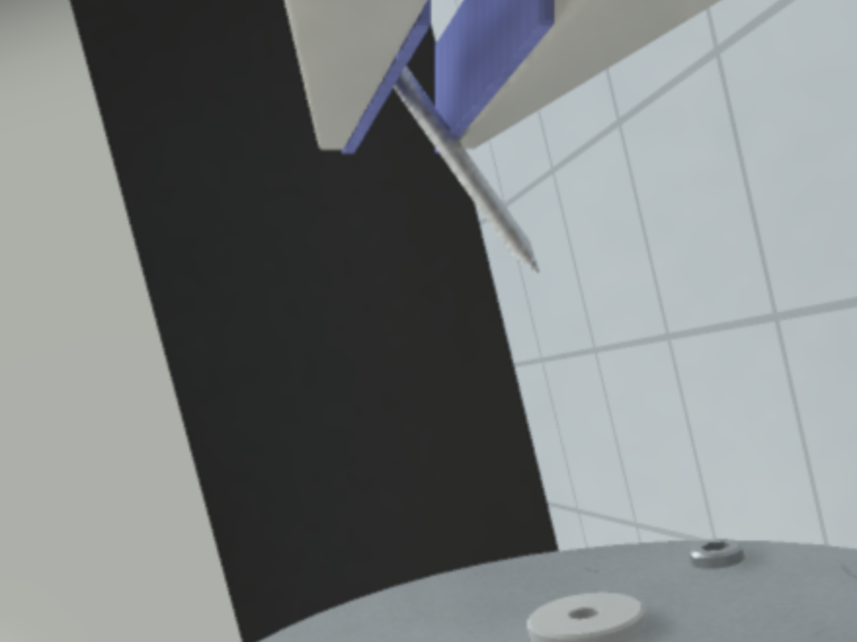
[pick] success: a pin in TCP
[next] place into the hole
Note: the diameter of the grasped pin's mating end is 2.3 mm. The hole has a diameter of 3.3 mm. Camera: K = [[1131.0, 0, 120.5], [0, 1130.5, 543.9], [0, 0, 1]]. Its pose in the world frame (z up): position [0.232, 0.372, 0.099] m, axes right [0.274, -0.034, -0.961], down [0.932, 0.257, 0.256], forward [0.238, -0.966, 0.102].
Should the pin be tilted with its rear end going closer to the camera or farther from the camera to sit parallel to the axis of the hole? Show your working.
If it were straight, the pin would be seen about 84° from end-on
It's seen about 94° from end-on
Its rear end leans 94 - 84 = 10° farther from the camera, so its tip points closer to the camera
=> closer
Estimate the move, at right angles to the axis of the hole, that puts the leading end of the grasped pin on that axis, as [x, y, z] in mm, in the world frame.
[0.0, -0.5, 1.9]
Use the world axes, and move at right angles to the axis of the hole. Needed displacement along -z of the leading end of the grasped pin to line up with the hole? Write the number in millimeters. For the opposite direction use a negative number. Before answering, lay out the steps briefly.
Move right ≈ -2.0 mm, along [0.00, 0.28, -0.96]
Move farther from the camera ≈ -0.1 mm, along [0.00, -0.96, -0.28]
z: -2.0 × -0.96 + -0.1 × -0.28 = 1.9 mm
=> -1.9
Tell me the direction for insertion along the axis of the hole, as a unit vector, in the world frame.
[1.00, 0.00, 0.00]
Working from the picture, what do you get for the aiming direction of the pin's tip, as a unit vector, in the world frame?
[0.91, 0.28, -0.32]
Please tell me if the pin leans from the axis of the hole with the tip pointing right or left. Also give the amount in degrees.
23° right
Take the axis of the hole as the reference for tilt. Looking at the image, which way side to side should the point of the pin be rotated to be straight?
Left
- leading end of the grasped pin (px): (538, 272)
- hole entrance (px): (584, 612)
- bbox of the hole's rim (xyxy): [569, 607, 598, 618]
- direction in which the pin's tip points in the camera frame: [0.55, 0.83, -0.08]
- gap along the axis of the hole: 40.3 mm
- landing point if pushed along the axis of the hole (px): (602, 610)
